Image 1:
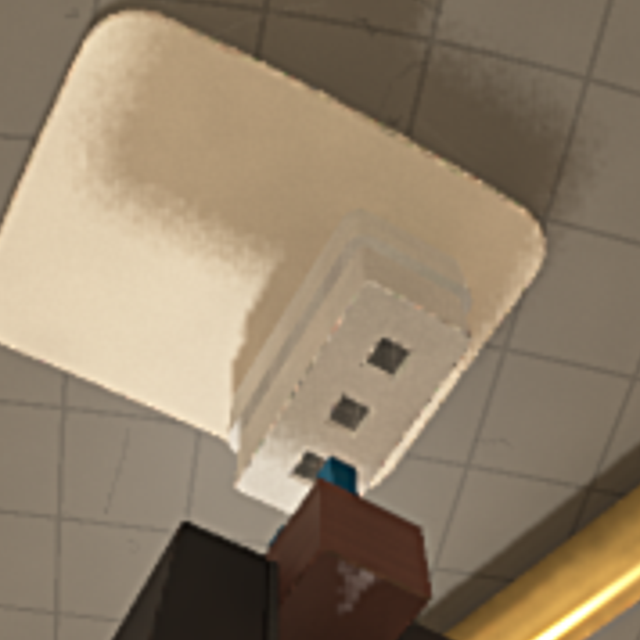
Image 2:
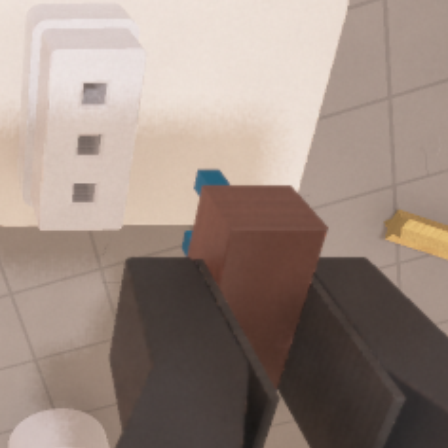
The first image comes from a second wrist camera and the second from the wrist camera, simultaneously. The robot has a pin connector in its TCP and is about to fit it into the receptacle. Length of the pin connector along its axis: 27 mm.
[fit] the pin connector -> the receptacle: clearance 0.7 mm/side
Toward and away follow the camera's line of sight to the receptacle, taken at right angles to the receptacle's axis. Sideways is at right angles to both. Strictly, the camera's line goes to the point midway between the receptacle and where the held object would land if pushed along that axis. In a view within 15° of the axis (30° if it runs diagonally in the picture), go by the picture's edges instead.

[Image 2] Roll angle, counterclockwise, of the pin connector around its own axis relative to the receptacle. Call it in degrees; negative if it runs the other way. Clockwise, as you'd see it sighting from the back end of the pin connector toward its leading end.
-0.7
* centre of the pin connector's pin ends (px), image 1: (287,540)
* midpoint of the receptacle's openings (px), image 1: (349,415)
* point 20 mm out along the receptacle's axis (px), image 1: (354,484)
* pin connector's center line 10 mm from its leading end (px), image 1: (286,590)
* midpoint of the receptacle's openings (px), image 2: (89,146)
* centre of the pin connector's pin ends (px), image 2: (193,239)
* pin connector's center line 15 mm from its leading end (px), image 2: (222,289)
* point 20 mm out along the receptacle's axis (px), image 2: (108,189)
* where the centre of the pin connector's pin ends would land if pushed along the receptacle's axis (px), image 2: (138,143)
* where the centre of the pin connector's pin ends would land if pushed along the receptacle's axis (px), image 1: (289,390)
